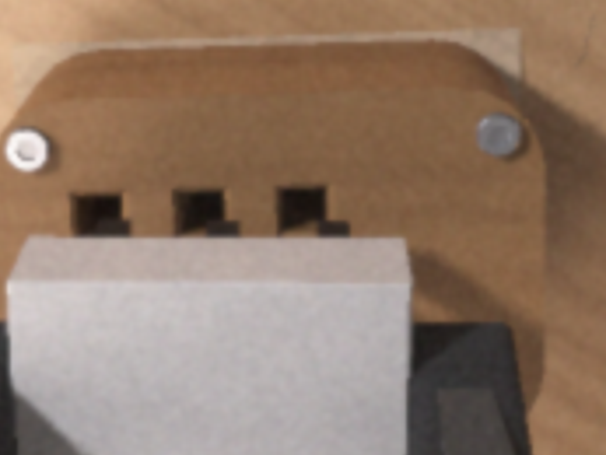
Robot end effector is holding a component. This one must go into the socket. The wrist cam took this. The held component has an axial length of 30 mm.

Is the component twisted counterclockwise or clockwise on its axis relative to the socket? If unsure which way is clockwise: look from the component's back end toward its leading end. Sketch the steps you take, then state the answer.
Across its leading end, its midline runs from [100, 285] to [348, 286]
Matched to the socket, that would run from [101, 289] to [348, 282]
So it's rolled about 2° clockwise
=> Clockwise
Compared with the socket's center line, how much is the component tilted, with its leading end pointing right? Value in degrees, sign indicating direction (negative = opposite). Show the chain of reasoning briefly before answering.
Leading end at [224, 285]
20 mm back along its center line: [216, 363]
If it were straight, that would be at [215, 356]
The difference has a component of 1.2 px right
At about 10.08 px/mm, that's 1.2 / 10.08 = 0.1 mm
Its back end leans asin(0.1 / 20) = 0° that way
=> 0
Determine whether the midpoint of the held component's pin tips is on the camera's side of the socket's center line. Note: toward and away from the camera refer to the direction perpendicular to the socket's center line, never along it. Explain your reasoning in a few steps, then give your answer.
Leading end at [224, 285], socket at [204, 264]
Gap along the axis ≈ 9.1 mm
Pushed straight in, it lands at [227, 258]
Its miss has a component of 8.9 px towards the camera
Scale that way ≈ 8.09 px/mm
Offset = 8.9 / 8.09 = 1.1 mm
=> Yes
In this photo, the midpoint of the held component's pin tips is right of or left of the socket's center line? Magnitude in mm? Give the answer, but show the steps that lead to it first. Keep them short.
Leading end at [224, 285], socket at [204, 264]
Gap along the axis ≈ 9.1 mm
Pushed straight in, it lands at [227, 258]
Its miss has a component of 22.3 px right
Scale that way ≈ 8.52 px/mm
Offset = 22.3 / 8.52 = 2.6 mm
=> 2.6 mm right
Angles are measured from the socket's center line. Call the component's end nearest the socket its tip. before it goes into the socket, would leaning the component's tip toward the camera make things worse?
yes
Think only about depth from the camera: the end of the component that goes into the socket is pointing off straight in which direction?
Toward the camera
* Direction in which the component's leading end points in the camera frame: [0.00, -0.24, 0.97]
